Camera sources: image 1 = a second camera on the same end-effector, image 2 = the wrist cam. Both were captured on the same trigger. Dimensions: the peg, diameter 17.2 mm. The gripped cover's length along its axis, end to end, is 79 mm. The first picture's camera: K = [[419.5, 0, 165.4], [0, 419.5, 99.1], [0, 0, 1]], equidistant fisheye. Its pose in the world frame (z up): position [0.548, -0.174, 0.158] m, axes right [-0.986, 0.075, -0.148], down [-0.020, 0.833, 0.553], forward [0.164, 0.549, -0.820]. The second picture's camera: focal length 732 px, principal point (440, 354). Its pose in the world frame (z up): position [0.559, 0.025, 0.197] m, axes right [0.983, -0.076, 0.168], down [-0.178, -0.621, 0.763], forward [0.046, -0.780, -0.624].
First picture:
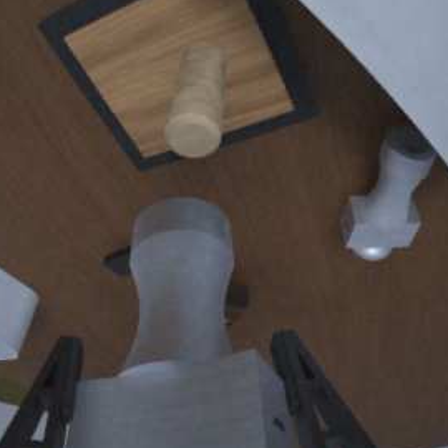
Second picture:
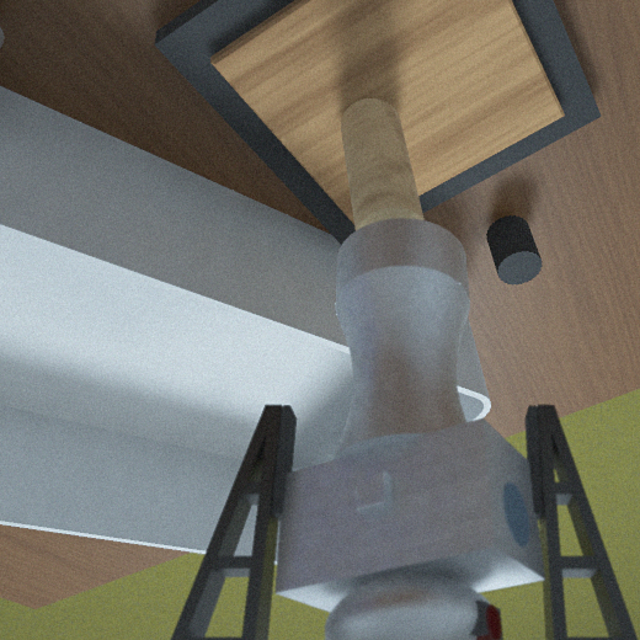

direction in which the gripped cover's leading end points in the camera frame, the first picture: [0.03, -0.46, 0.89]
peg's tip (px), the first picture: (191, 140)
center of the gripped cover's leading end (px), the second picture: (401, 261)
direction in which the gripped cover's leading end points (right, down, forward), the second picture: [-0.05, -0.84, 0.54]
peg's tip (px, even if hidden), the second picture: (392, 240)
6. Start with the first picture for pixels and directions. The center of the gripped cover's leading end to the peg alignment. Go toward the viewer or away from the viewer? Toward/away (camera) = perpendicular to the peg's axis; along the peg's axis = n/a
toward
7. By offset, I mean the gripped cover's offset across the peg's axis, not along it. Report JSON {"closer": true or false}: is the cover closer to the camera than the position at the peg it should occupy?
{"closer": false}
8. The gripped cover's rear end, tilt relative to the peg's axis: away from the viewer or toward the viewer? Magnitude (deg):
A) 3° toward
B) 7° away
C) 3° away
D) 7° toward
D
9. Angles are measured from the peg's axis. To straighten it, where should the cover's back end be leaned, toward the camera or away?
It should be leaned away from the camera.
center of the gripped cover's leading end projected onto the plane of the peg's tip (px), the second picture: (388, 192)
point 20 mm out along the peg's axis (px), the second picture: (403, 299)
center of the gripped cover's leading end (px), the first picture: (181, 232)
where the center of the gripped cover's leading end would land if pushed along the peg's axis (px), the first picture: (190, 175)
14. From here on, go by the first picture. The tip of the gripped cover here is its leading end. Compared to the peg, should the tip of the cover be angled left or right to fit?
Right.
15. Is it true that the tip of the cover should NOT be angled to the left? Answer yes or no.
yes
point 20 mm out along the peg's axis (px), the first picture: (183, 189)
